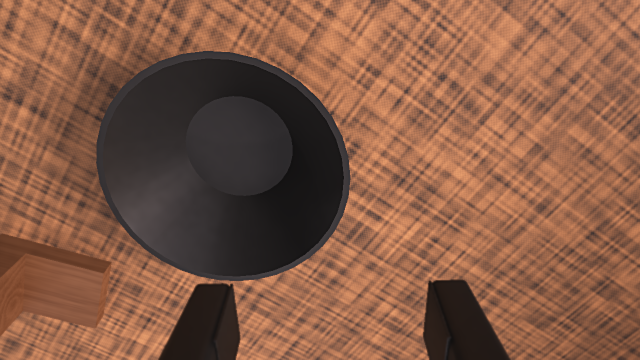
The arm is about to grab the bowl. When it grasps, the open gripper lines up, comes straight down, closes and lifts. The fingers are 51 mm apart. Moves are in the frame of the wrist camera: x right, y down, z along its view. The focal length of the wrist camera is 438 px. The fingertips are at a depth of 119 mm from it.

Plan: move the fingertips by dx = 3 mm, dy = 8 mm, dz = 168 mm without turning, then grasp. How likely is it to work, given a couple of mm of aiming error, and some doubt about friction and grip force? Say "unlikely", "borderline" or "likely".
unlikely
